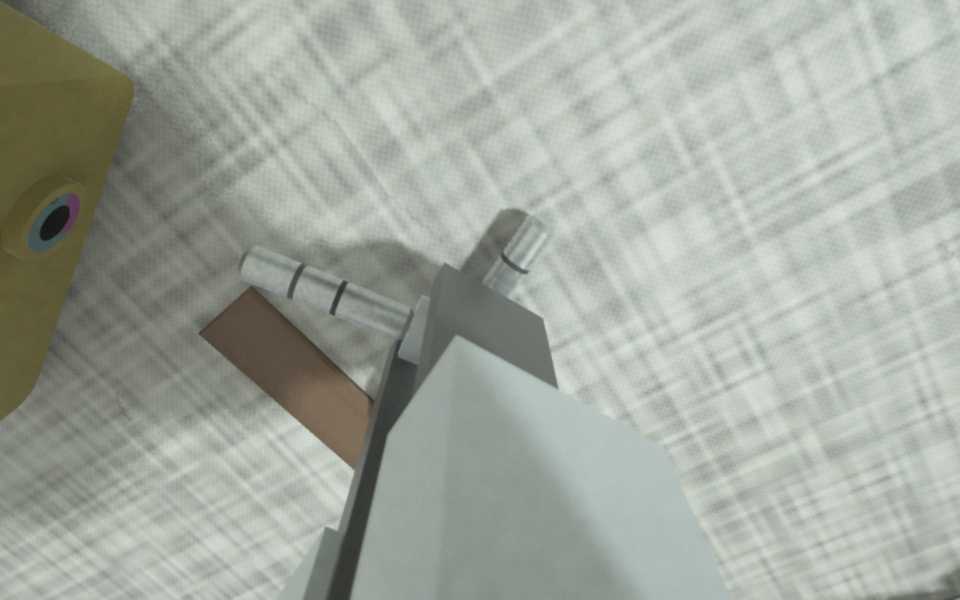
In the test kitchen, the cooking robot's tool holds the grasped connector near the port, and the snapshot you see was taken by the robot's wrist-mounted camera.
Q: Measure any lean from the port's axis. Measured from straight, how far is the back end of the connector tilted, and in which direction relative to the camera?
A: 5.0°, toward the camera

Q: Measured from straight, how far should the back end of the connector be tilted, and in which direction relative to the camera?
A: 5.0°, away from the camera

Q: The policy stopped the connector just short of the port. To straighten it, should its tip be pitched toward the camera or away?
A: Its tip should be pitched toward the camera.

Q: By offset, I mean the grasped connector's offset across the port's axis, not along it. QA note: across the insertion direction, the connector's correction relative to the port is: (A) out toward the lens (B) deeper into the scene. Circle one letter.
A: B

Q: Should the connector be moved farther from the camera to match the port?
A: Yes

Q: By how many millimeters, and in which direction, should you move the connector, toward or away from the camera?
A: 5 mm away from the camera

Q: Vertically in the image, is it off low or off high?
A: High

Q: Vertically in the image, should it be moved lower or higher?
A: Lower

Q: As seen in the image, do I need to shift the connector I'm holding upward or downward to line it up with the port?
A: downward

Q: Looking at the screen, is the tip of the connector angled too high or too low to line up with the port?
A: Too low

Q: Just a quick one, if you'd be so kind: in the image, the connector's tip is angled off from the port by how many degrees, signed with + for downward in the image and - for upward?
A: +7.1°

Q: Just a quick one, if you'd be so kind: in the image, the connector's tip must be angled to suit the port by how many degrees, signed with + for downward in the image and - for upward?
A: -7.1°
